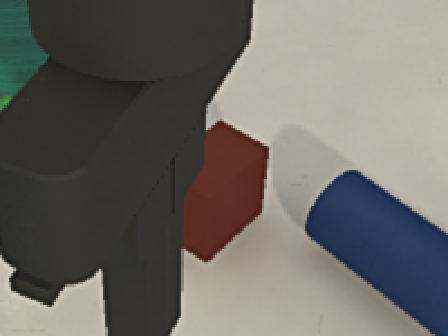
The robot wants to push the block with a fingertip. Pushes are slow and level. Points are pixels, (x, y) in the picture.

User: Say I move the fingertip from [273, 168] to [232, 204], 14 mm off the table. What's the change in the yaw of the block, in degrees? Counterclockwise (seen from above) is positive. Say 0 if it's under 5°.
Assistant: -19
